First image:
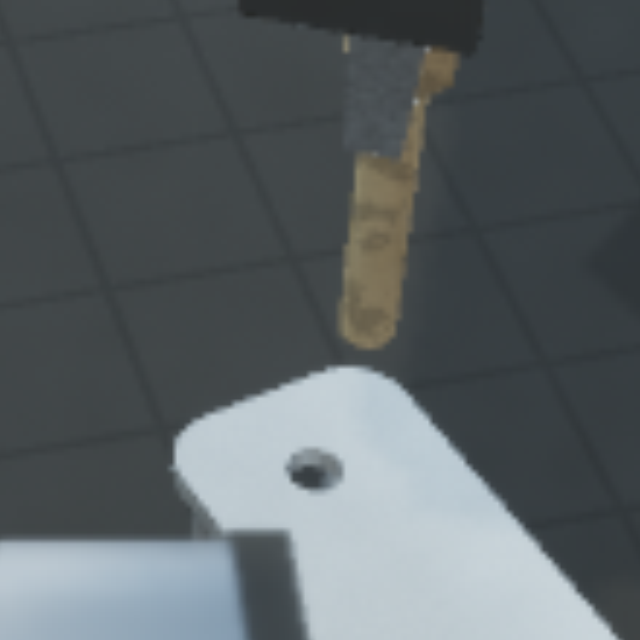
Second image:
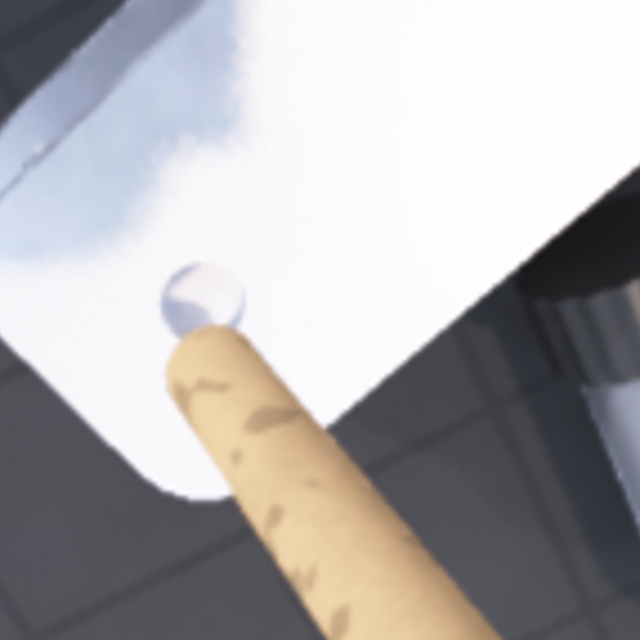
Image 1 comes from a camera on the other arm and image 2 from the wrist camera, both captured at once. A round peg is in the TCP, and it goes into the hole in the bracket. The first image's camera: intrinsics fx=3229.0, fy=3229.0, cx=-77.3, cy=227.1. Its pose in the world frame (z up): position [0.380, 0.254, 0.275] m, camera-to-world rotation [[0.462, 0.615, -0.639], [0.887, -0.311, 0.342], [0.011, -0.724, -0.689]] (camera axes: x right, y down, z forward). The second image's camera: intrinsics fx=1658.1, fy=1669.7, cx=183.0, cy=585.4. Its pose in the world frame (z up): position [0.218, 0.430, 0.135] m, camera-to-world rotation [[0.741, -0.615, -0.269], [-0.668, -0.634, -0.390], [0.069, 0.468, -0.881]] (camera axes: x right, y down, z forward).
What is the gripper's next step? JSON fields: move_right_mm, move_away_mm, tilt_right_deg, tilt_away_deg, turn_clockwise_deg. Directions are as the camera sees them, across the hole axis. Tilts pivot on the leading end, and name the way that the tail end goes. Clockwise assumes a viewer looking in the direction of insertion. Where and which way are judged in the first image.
{"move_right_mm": -3.1, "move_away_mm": -1.0, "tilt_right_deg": 1, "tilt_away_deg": 10, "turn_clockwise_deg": 0}
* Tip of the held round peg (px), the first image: (367, 324)
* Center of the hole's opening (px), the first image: (315, 469)
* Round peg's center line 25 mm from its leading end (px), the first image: (386, 172)
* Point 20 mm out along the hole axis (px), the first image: (334, 335)
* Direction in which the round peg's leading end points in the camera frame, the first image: [0.04, 0.59, 0.80]
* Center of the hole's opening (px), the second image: (203, 304)
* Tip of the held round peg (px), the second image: (212, 371)
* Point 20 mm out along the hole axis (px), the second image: (230, 413)
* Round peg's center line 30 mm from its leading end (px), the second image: (401, 626)
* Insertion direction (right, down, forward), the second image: [-0.07, -0.47, 0.88]
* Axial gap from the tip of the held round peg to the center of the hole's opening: 21.2 mm
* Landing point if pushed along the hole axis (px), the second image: (185, 261)
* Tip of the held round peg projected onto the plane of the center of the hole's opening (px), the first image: (346, 467)

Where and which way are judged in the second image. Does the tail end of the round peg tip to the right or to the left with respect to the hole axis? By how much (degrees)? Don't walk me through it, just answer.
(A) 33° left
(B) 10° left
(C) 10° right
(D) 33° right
C

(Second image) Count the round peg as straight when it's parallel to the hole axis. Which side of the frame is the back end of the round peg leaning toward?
Right

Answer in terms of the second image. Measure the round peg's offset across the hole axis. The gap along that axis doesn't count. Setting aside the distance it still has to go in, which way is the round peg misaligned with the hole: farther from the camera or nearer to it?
Nearer

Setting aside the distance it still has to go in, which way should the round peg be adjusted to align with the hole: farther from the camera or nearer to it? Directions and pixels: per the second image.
Farther
